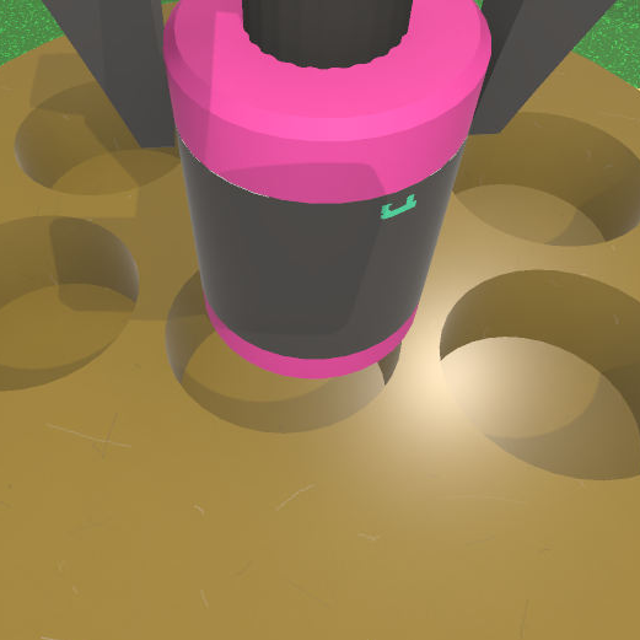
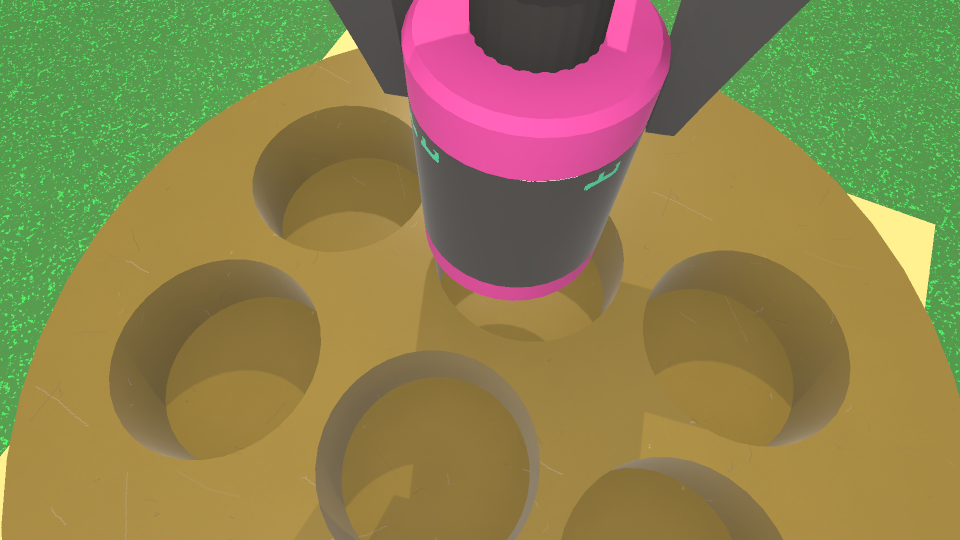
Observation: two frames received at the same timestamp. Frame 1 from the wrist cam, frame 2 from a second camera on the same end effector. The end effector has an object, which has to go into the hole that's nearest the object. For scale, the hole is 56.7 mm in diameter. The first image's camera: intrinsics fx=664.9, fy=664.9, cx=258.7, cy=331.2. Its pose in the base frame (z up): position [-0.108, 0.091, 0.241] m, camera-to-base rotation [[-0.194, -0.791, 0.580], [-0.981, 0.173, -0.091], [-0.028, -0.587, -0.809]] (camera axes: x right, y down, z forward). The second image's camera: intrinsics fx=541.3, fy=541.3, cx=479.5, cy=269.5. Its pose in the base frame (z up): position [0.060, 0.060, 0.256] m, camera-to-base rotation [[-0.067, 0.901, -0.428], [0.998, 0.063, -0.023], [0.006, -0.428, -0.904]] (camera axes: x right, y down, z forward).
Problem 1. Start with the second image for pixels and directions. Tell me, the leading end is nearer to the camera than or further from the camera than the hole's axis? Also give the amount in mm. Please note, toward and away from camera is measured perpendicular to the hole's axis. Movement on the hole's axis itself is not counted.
0.1 mm further

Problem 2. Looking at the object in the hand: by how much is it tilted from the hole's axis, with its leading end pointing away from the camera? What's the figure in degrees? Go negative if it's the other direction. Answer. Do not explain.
-3

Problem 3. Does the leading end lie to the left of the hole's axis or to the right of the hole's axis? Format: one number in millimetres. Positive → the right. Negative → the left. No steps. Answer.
-6.3

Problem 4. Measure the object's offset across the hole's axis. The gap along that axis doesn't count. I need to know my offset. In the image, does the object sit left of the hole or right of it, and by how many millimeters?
Left of it, 6.3 mm

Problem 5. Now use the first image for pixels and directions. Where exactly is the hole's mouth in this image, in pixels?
[282, 327]

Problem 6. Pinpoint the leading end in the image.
[310, 291]

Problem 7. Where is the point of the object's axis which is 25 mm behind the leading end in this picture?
[314, 213]

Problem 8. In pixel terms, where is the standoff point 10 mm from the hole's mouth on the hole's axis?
[282, 301]

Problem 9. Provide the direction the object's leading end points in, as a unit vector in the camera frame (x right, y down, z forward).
[0.03, 0.55, 0.83]

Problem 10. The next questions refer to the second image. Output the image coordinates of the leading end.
[510, 226]

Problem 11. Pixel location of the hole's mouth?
[529, 251]

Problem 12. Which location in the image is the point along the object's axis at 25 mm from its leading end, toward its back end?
[518, 170]

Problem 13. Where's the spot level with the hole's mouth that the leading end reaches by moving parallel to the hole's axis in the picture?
[508, 247]

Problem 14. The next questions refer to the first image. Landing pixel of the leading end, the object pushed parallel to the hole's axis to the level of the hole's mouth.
[308, 325]

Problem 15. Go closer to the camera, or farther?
Closer.

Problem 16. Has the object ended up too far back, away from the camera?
Yes

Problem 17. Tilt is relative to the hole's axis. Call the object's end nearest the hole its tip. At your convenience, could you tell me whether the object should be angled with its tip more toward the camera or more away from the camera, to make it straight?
Toward
